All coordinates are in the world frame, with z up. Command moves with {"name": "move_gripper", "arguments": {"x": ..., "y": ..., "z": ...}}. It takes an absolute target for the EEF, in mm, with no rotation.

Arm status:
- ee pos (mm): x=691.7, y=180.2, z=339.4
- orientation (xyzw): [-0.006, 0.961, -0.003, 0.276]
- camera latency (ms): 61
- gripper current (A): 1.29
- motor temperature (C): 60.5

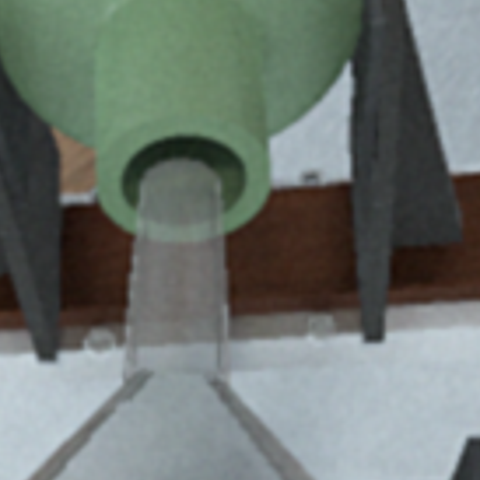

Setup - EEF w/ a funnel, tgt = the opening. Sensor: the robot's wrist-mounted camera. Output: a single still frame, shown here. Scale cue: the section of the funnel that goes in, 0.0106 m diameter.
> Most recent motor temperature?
60.5 C
